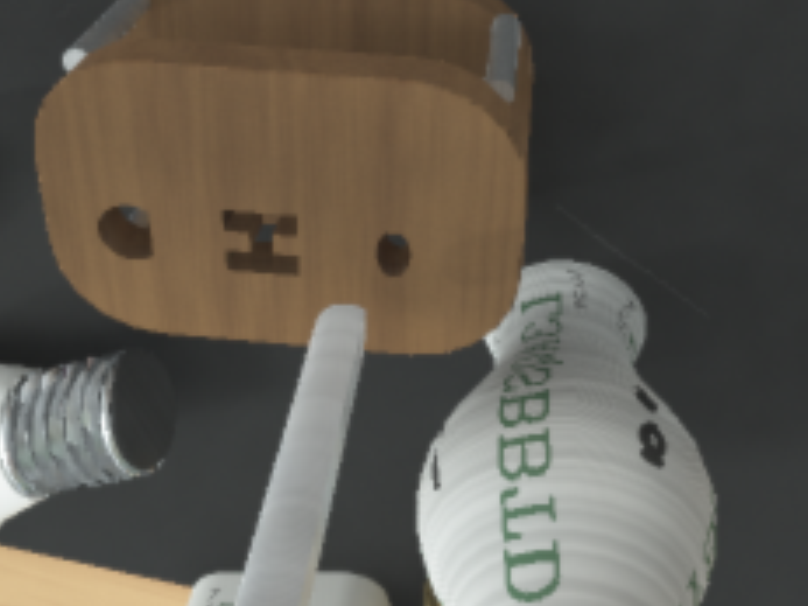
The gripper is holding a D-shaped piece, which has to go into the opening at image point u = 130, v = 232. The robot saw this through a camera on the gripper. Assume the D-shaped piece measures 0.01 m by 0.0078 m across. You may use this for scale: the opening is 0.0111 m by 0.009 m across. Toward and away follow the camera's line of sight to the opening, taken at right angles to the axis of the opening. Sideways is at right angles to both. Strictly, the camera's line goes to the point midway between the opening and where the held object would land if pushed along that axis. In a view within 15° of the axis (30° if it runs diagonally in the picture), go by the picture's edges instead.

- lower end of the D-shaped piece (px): [347, 327]
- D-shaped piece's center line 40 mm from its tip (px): [289, 563]
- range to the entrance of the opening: 17.5 cm
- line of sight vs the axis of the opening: 44°
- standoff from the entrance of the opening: 9 mm
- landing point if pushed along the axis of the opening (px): [358, 288]
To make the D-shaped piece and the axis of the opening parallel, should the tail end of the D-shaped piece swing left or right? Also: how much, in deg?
left, 1°
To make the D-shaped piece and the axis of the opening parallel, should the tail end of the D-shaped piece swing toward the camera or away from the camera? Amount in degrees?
away, 1°
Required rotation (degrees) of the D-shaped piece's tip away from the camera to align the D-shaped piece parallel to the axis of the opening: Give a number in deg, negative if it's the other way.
-1
